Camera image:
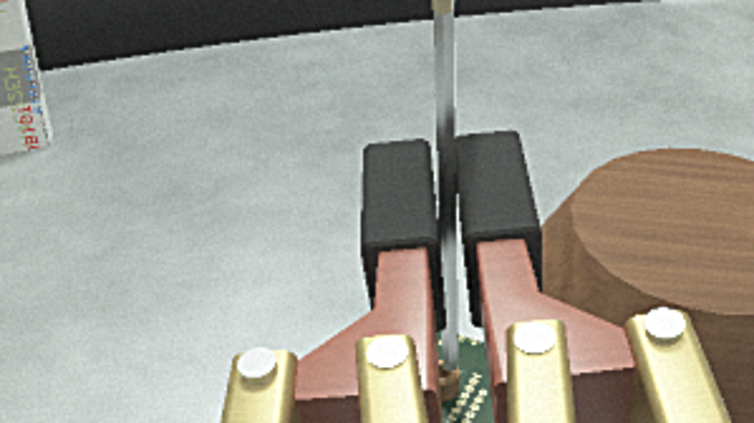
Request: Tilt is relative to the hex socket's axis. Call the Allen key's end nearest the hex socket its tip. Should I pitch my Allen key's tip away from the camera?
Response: No.
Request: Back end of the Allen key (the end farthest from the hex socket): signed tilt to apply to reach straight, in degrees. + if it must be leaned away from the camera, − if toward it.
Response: 2°
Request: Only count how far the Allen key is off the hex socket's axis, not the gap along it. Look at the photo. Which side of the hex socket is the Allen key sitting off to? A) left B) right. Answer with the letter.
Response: B
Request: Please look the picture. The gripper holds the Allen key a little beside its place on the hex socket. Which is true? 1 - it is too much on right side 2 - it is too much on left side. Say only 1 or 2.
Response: 1
